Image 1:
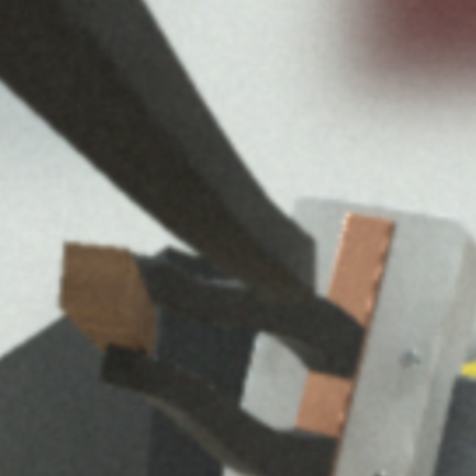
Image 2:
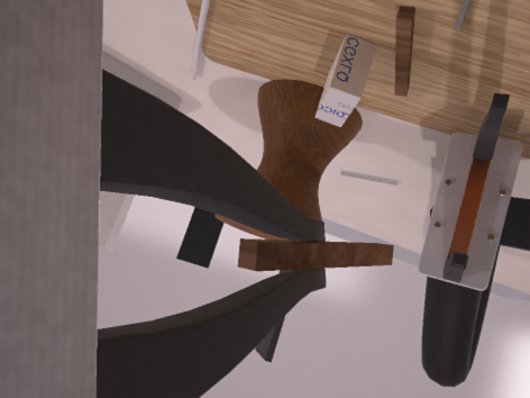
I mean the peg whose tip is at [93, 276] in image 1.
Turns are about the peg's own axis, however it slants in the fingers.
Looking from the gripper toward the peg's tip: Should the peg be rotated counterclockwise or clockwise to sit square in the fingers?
Counterclockwise
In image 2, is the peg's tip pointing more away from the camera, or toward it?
Away
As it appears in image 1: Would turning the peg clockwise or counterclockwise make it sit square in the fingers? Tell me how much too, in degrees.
8° clockwise
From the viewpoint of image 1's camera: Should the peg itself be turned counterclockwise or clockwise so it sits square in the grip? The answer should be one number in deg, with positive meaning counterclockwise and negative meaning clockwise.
-8
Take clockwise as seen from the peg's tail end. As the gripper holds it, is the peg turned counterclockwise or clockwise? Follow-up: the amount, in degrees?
8° clockwise
